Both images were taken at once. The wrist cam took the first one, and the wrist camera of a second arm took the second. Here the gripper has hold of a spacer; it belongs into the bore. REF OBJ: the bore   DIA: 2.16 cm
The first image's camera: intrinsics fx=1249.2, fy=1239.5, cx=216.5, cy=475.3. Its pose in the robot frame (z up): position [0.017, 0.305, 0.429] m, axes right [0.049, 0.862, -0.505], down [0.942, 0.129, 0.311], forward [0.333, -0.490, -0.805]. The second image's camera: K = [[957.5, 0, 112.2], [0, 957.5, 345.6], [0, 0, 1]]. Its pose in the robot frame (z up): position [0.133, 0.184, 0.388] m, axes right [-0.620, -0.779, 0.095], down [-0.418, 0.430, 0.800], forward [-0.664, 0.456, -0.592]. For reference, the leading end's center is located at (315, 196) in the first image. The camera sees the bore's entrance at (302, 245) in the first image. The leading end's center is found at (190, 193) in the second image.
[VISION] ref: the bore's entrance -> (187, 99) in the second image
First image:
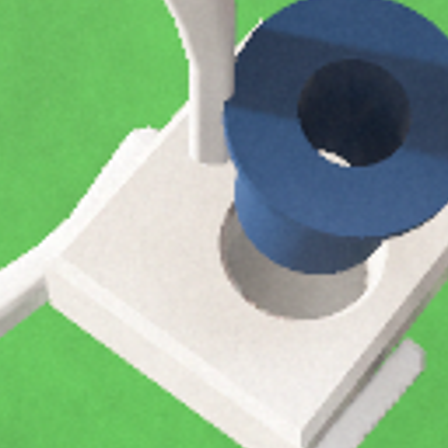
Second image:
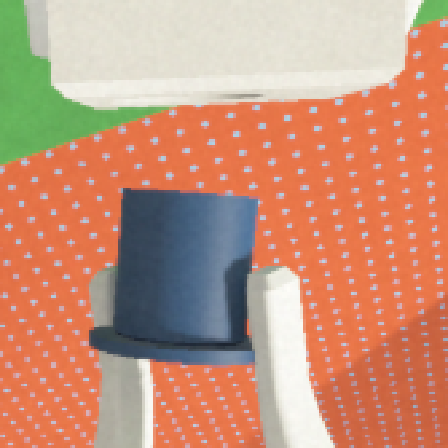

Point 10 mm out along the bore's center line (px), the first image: (312, 211)
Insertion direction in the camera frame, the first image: [-0.05, 0.27, 0.96]
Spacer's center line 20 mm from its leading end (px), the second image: (179, 320)
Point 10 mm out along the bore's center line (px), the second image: (188, 165)
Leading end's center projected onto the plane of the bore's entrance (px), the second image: (187, 99)
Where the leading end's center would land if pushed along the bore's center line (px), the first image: (302, 245)

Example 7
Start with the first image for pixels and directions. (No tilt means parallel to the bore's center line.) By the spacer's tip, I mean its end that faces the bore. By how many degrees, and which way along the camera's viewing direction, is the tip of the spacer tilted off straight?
6° away from the camera

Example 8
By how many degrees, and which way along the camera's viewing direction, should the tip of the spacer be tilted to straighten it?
6° toward the camera

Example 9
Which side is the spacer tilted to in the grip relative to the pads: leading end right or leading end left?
Left

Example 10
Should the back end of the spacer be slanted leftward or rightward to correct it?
It should be slanted leftward.

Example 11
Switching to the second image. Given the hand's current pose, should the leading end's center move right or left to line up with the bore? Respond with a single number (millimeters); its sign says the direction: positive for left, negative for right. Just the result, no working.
+0.1
